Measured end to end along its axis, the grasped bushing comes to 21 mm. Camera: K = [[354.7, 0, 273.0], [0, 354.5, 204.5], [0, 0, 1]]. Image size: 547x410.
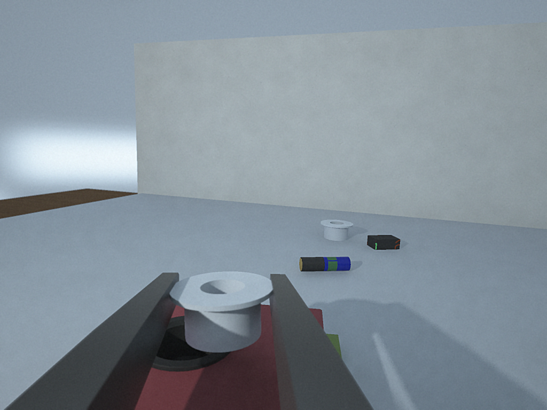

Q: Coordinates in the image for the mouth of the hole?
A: [187, 337]
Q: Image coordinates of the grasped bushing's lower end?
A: [223, 332]
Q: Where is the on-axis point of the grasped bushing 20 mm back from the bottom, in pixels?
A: [222, 288]
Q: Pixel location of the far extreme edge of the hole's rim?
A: [188, 320]
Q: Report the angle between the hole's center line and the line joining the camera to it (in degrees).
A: 60°
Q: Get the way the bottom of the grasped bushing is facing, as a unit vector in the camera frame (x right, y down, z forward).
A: [0.01, 0.99, 0.11]
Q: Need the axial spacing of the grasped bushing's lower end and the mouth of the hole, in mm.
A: 10.7 mm
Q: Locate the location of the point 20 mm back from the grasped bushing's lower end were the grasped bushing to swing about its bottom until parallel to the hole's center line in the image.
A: [224, 289]
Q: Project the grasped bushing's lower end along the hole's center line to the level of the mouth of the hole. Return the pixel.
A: [223, 355]
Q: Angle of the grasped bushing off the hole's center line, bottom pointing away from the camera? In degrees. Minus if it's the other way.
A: -4
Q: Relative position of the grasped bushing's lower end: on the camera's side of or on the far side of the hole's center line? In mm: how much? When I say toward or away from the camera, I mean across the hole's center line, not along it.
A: camera's side, 16.8 mm
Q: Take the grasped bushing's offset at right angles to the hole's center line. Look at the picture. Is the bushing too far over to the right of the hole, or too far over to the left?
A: right
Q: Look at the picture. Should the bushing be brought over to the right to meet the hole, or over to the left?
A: left
